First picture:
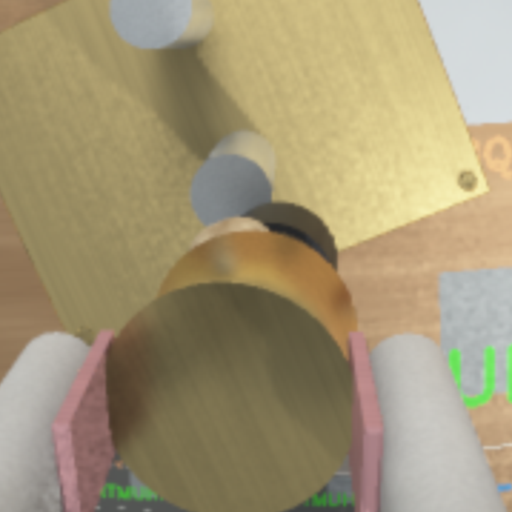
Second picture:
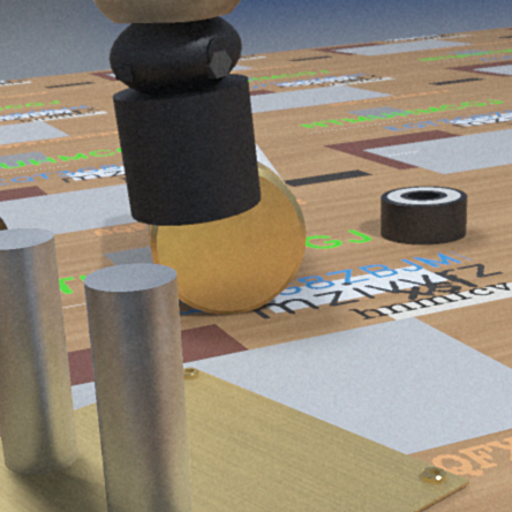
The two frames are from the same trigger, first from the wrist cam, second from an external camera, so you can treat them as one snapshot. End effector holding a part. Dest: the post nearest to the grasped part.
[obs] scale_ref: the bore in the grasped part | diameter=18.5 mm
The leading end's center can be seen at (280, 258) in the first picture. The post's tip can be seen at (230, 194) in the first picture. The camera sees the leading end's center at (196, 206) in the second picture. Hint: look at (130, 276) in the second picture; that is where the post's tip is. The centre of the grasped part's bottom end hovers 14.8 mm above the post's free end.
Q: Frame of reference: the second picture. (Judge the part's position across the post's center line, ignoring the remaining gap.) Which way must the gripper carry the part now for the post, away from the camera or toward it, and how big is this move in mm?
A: Away from the camera, 7.9 mm.
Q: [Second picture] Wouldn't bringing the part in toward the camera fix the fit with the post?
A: No
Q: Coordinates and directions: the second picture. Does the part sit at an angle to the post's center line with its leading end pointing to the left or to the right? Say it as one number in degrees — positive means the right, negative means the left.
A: 4
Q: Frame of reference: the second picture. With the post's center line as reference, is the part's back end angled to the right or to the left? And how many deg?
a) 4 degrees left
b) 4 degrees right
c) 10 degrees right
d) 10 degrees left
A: a
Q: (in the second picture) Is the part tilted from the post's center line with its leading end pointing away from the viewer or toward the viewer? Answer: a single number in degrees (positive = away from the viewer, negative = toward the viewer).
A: 1
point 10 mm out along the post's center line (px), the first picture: (227, 202)
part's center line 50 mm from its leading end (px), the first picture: (252, 335)
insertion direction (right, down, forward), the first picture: [0.00, -0.26, 0.97]
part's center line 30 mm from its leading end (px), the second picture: (173, 38)
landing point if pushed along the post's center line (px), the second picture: (201, 284)
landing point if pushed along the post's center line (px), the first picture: (280, 242)
